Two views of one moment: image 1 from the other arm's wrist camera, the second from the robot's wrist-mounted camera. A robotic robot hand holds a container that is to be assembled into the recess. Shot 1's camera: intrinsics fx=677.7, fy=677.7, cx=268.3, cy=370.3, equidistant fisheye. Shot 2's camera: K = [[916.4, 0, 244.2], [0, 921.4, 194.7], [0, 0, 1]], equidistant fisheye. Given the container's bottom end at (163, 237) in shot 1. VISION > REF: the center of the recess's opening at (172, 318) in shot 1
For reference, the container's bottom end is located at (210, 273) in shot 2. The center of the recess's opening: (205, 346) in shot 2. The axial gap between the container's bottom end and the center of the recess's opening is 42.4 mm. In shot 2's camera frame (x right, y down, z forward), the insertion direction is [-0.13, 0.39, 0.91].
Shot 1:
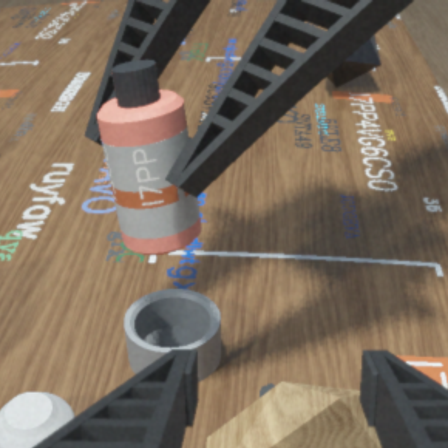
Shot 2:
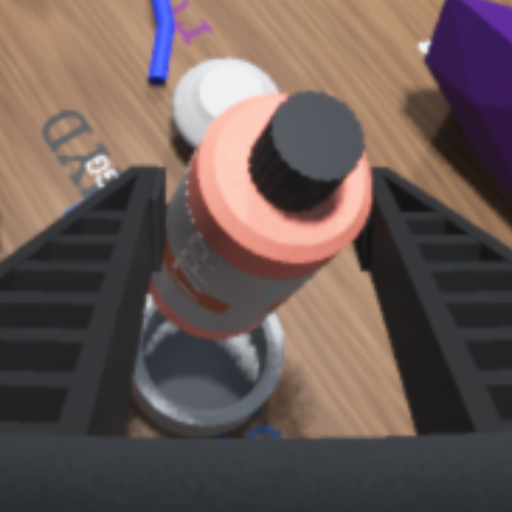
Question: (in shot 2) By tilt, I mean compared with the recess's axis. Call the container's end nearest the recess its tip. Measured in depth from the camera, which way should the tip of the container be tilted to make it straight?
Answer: Away from the camera

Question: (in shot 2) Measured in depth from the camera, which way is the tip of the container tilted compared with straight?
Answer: Toward the camera

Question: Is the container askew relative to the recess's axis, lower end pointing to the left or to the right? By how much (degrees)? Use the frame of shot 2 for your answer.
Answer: 7.7° left

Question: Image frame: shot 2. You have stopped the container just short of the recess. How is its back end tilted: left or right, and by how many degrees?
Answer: Right, 7.7°

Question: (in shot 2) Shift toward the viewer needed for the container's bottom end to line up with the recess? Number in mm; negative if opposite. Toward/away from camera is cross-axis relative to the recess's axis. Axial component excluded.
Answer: +3

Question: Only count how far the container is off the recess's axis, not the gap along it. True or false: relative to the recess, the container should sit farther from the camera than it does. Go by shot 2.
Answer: False
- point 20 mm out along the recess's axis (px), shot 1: (169, 278)
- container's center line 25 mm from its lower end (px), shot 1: (151, 173)
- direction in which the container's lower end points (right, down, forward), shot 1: [0.08, 0.76, 0.65]
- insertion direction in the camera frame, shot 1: [-0.04, 0.71, 0.71]
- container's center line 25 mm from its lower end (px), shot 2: (245, 229)
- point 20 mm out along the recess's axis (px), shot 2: (214, 325)
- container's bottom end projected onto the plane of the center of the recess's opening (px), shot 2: (193, 327)
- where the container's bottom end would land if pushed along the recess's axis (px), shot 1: (169, 328)
